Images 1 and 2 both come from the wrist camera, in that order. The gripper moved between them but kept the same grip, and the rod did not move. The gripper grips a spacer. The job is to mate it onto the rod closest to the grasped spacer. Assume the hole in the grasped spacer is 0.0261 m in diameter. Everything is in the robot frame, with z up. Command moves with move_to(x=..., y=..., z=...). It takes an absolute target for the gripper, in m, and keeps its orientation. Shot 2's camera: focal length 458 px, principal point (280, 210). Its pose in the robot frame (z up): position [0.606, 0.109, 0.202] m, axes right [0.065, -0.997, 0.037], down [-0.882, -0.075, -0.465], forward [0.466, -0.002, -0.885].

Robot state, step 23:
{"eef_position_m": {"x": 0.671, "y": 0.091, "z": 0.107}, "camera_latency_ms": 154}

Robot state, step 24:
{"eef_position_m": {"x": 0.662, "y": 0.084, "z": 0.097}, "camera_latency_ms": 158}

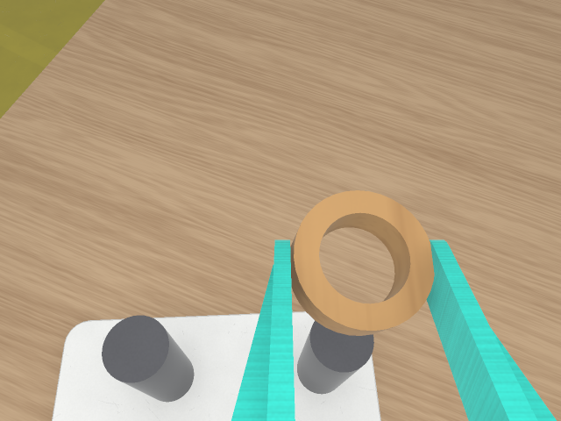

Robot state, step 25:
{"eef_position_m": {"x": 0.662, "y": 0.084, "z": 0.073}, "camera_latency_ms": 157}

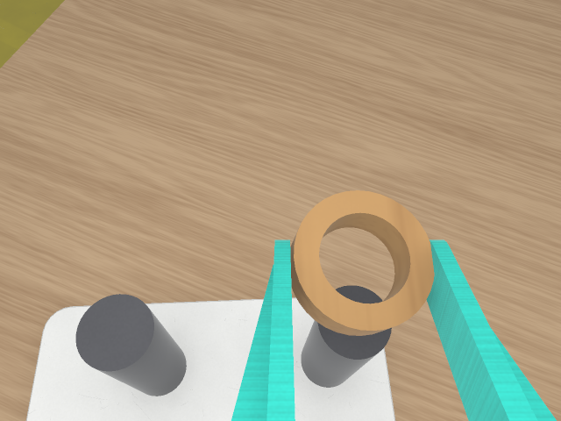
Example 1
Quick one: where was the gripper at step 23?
{"x": 0.671, "y": 0.091, "z": 0.107}
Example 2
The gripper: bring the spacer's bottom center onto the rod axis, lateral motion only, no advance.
move_to(x=0.647, y=0.083, z=0.073)
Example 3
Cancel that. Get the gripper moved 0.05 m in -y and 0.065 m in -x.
move_to(x=0.597, y=0.034, z=0.073)
